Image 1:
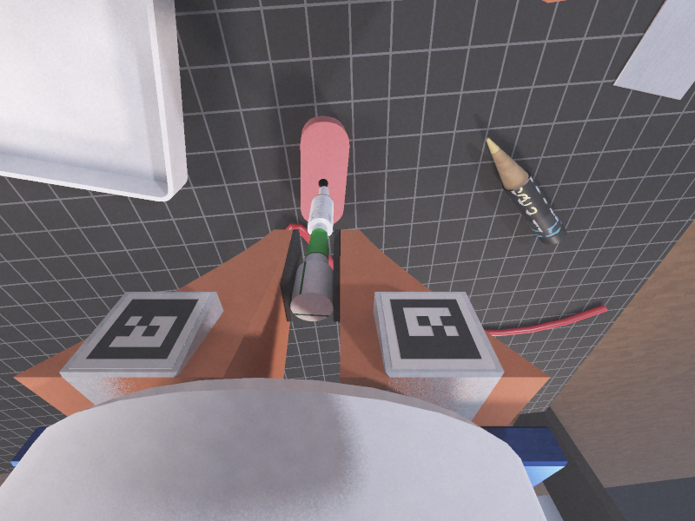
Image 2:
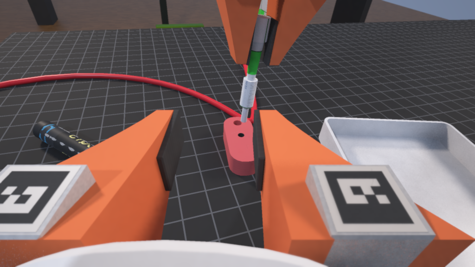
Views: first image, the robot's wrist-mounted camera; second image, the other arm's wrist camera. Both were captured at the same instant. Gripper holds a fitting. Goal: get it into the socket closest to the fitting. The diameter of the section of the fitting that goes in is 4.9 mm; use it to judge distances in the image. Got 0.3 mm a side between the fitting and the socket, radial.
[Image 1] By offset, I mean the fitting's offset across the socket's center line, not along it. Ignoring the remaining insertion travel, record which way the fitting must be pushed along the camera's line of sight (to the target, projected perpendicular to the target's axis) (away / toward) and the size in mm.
Away, 3.2 mm
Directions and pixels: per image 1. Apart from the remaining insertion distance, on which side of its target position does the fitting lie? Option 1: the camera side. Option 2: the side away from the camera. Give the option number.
1
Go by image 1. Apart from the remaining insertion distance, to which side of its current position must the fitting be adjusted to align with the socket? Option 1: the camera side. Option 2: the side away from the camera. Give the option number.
2
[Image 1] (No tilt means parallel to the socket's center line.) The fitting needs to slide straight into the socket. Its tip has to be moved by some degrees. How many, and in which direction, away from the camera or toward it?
2 degrees, away from the camera.
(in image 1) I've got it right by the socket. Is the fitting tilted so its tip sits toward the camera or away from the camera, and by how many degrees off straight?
Tip toward the camera, 2°
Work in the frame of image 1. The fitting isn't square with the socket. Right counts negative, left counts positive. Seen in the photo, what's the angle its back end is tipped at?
5°
